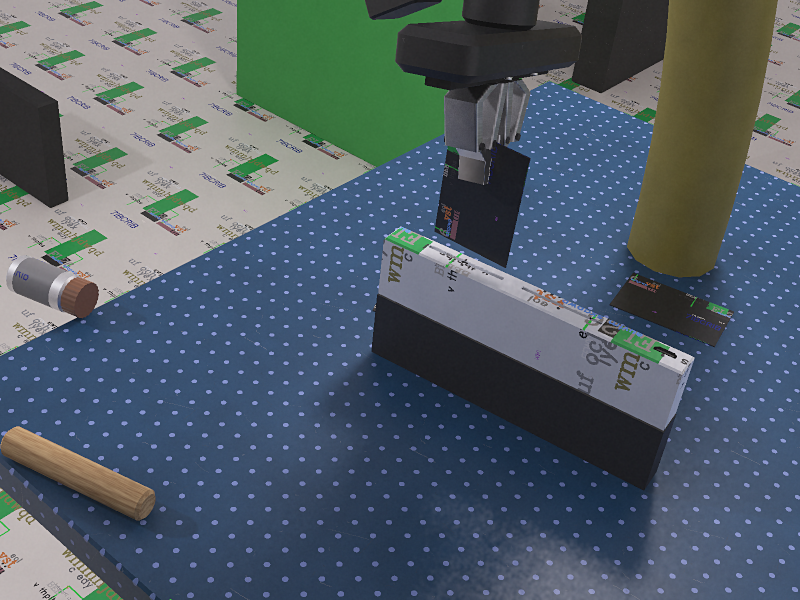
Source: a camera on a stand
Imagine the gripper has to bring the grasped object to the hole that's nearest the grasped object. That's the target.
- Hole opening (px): [465, 262]
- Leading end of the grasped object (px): [469, 249]
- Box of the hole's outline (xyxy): [428, 244, 503, 279]
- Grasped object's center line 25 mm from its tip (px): [475, 219]
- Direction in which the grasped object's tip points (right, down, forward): [-0.10, 0.72, 0.69]
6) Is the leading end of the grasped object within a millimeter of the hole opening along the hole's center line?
No
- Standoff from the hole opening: 10 mm
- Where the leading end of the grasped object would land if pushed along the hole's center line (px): [467, 262]
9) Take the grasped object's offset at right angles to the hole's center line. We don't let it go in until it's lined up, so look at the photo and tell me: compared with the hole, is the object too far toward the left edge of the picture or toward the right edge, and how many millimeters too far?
Toward the right edge, 1 mm
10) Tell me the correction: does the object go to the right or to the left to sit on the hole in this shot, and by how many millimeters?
To the left, 1 millimeter
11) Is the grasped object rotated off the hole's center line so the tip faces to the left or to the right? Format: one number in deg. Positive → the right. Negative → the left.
-1
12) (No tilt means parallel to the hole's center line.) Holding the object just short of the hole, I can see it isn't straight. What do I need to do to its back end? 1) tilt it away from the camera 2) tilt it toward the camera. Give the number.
1
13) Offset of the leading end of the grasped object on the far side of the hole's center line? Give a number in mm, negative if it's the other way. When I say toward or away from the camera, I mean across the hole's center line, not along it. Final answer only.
-1
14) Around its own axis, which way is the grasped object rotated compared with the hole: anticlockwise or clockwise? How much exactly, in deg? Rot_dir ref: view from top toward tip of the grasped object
0 degrees
